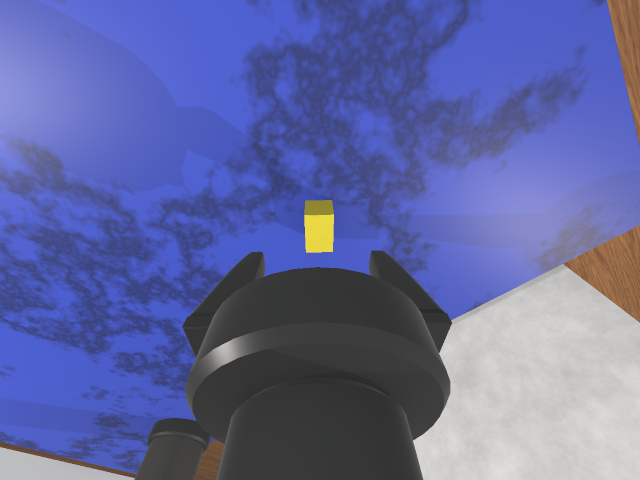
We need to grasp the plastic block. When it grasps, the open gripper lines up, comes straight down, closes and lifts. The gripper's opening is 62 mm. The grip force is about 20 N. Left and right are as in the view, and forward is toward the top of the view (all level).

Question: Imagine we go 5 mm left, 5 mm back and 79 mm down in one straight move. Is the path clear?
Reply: No.

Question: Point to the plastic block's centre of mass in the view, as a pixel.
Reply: (319, 226)
